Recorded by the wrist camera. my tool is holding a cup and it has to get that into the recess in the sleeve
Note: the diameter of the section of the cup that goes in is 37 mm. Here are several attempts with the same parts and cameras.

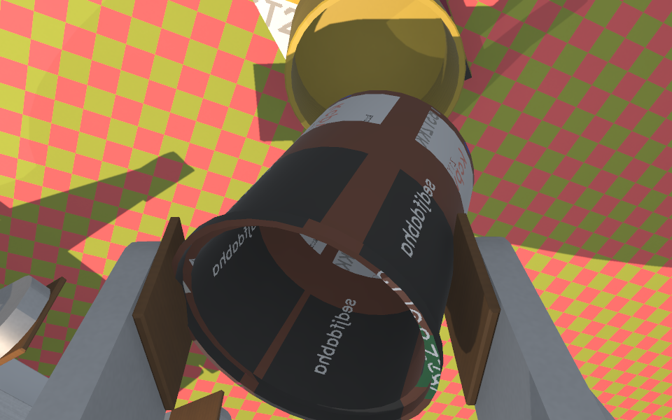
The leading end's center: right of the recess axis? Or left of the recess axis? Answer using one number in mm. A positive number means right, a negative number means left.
-1

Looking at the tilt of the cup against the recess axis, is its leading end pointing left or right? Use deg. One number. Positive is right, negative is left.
21

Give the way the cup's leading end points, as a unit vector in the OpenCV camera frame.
[0.35, -0.56, 0.75]

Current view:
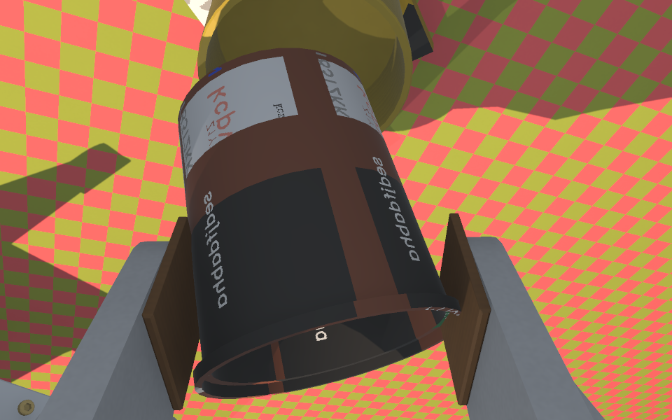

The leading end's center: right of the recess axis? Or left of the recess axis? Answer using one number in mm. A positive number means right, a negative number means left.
-6

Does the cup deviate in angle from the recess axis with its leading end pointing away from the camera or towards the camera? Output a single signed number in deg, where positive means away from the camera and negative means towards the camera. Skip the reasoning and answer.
-14

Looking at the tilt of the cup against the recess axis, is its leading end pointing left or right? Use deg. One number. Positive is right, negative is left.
-14

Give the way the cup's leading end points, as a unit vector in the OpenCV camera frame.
[-0.25, -0.86, 0.45]

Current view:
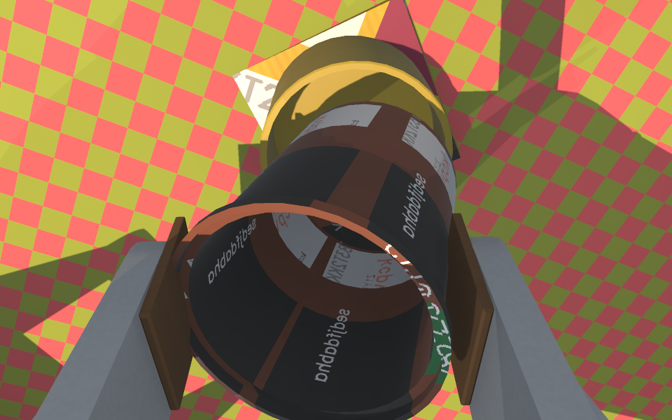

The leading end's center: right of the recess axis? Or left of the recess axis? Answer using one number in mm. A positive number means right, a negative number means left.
3

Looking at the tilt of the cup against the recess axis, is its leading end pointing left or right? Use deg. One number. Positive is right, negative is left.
16

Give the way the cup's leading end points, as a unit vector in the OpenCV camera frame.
[0.27, -0.49, 0.83]

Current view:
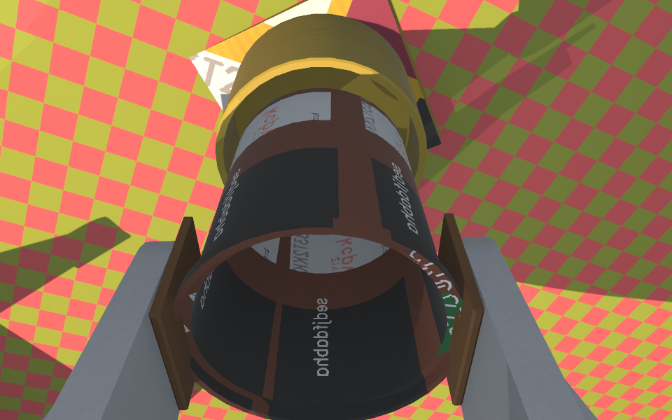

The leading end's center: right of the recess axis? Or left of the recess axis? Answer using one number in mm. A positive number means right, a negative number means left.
0

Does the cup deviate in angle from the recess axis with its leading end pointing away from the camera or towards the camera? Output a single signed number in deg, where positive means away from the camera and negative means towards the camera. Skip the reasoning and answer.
0

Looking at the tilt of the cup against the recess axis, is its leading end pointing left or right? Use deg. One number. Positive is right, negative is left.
0

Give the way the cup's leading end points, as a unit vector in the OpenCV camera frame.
[-0.02, -0.59, 0.80]
